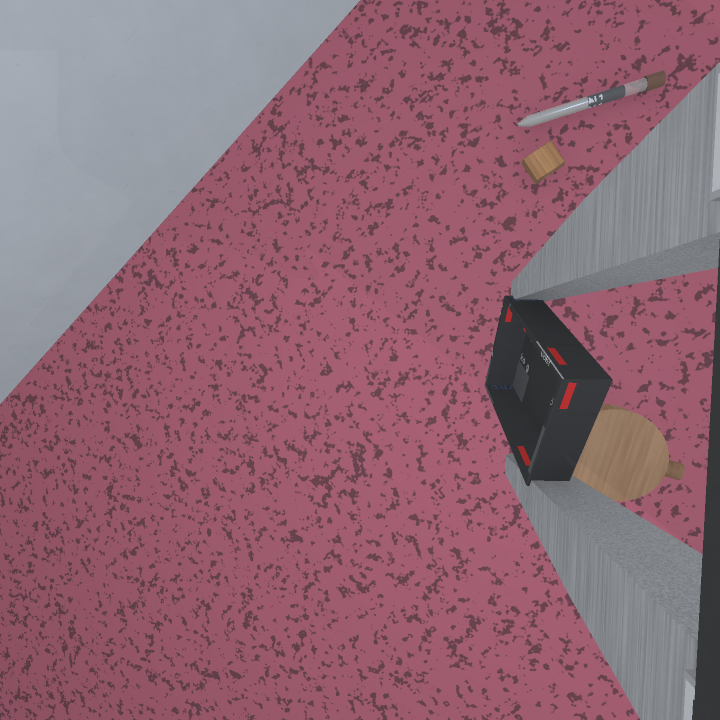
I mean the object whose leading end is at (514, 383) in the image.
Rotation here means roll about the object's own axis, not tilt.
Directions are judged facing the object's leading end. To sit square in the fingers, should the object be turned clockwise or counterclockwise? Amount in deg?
counterclockwise, 30°
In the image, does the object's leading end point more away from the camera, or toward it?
toward
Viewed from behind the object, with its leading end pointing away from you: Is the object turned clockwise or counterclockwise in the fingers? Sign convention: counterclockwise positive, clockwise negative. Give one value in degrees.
+30
